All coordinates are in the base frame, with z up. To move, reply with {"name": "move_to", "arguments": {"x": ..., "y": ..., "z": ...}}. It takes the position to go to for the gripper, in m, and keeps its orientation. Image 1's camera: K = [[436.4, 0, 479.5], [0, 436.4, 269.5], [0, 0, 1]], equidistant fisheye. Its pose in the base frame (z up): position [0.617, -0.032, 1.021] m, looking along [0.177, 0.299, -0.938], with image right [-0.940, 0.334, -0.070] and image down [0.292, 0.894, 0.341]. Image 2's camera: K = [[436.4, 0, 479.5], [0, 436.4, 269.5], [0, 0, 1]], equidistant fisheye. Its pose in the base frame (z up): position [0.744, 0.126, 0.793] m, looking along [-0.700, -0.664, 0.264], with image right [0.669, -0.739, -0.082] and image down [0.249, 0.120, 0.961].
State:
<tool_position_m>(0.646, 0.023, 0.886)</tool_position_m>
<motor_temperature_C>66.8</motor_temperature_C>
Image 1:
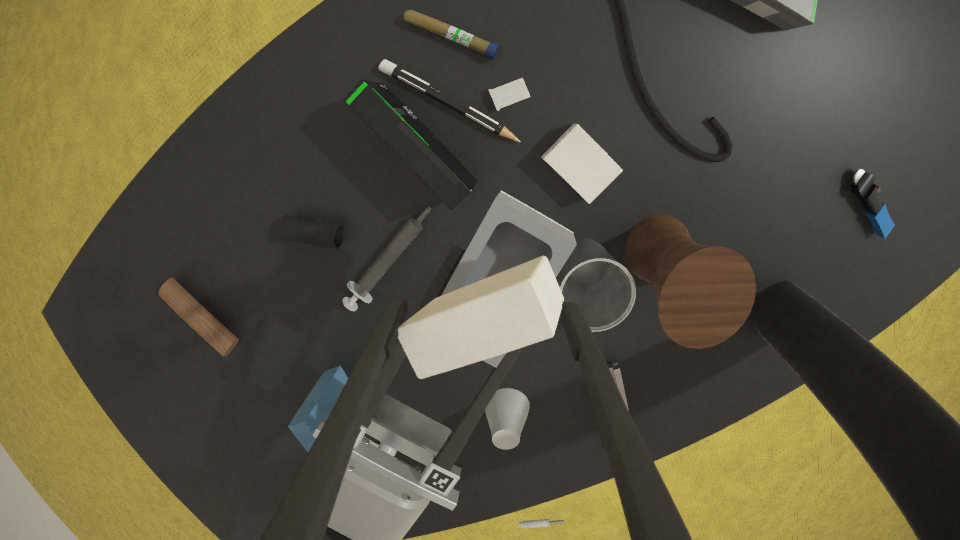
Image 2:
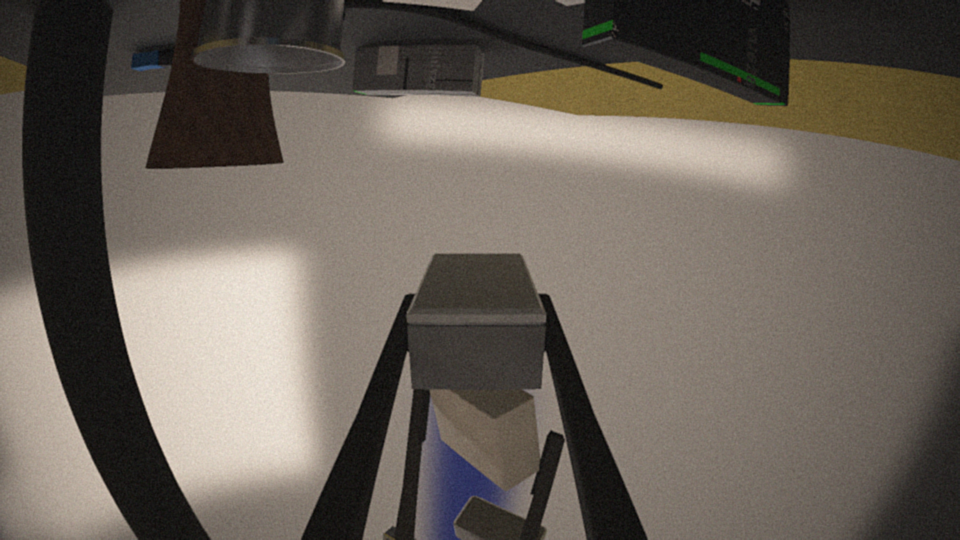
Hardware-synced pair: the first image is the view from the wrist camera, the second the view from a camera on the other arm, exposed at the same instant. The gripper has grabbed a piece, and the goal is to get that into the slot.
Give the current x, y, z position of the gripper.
(0.646, 0.023, 0.886)
